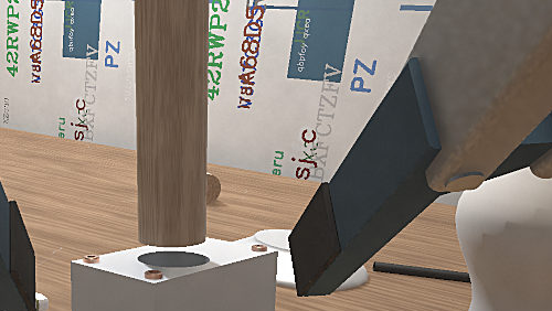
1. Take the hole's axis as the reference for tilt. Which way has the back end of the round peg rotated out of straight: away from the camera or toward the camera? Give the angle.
Toward the camera, 2°
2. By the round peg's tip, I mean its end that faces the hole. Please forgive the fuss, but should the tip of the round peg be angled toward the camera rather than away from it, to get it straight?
Yes
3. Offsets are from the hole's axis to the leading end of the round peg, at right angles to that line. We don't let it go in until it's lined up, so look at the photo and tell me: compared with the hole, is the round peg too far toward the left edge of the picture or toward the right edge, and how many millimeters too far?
Toward the left edge, 1 mm
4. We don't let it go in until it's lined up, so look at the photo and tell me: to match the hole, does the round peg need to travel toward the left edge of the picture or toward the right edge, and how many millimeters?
Toward the right edge, 1 mm
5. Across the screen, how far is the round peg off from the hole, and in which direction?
1 mm to the left
